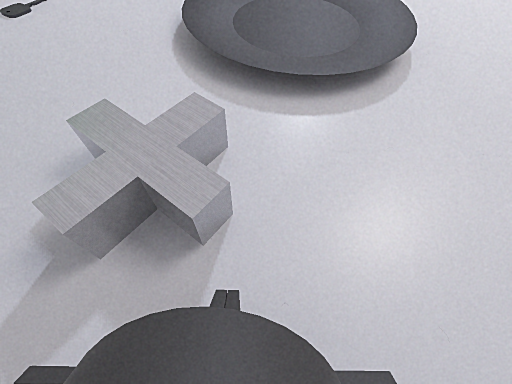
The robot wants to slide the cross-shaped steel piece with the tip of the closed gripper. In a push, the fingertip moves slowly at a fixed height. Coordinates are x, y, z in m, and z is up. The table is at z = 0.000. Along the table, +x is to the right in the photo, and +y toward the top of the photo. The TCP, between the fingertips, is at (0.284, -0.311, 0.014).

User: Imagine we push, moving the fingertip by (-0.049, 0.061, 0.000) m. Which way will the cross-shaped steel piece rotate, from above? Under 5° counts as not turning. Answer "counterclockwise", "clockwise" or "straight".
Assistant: straight
